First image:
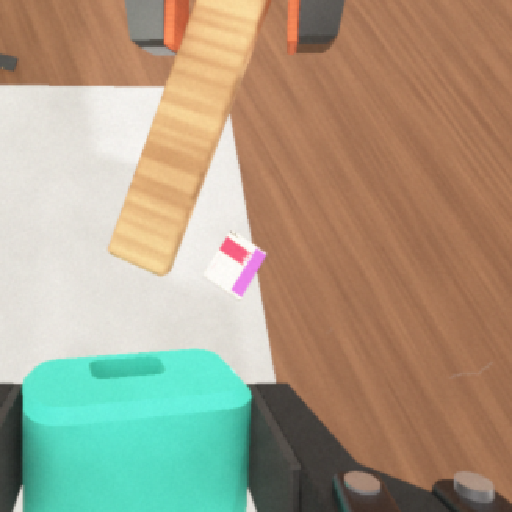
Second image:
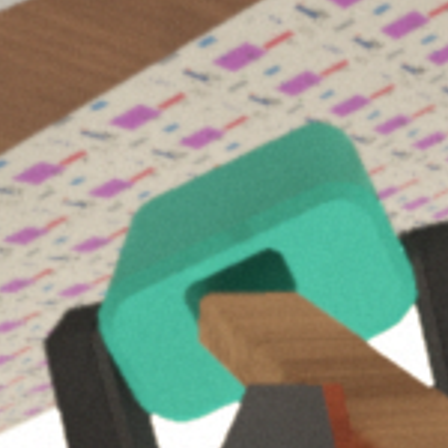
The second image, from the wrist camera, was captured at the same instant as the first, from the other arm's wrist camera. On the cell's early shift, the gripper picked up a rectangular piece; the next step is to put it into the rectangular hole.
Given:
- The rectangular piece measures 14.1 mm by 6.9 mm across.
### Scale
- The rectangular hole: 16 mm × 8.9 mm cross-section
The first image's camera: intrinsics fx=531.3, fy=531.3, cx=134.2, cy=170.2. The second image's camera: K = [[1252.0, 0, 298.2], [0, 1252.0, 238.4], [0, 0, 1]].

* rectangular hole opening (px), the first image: [127, 367]
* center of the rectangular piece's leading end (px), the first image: [138, 263]
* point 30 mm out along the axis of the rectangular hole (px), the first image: [129, 229]
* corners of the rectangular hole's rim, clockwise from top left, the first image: [87, 361], [157, 355], [168, 373], [93, 379]
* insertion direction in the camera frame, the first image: [-0.02, 1.00, 0.08]
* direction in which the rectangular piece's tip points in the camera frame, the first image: [-0.33, 0.94, 0.11]
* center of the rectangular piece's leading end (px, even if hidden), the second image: [249, 317]
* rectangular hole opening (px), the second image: [240, 292]
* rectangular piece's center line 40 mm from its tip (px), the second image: [375, 422]
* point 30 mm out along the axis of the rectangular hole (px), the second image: [240, 365]
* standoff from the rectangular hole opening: 22.0 mm
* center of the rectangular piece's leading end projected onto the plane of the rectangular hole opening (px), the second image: [248, 269]
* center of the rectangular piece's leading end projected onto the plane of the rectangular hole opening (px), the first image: [136, 360]
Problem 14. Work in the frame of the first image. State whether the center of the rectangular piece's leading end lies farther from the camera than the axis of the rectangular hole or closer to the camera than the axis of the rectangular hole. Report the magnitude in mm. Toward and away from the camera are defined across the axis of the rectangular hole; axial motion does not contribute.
farther, 3.2 mm
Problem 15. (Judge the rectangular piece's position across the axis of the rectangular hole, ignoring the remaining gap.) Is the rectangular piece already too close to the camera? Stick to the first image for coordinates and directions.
No
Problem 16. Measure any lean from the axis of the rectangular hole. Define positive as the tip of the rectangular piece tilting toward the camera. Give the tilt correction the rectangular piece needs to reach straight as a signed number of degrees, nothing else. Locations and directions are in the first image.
2
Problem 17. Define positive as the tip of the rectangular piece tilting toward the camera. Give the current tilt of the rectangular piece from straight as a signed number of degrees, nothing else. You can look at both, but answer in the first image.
-2
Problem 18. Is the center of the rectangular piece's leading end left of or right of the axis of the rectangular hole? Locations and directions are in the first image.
right
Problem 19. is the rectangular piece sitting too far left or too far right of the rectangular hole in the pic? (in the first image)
too far right
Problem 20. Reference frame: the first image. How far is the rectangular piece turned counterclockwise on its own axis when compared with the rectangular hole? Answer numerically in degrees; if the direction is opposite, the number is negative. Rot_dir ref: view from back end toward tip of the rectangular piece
-31
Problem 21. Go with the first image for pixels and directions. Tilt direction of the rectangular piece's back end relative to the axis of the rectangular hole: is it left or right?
right
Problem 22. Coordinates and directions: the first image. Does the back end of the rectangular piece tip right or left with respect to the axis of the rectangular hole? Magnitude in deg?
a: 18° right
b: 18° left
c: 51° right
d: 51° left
a
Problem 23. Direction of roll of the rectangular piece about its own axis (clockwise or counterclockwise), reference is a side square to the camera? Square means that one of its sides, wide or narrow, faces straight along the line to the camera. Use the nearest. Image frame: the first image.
clockwise
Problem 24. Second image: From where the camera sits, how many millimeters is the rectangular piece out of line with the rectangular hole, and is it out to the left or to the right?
1.2 mm, to the right
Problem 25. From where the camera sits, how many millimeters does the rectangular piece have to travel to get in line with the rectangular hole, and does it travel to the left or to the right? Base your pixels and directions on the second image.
1.2 mm, to the left
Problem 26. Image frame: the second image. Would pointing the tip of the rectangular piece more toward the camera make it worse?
No
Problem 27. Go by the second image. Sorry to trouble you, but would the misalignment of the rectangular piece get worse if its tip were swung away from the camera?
Yes
